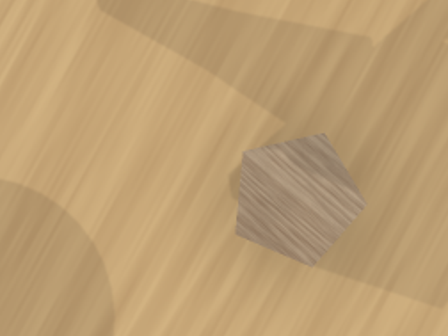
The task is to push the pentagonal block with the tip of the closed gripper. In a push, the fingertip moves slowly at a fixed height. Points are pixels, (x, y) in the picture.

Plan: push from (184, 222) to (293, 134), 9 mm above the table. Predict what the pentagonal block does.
It slides, and turns clockwise by about 35° (seen from above).
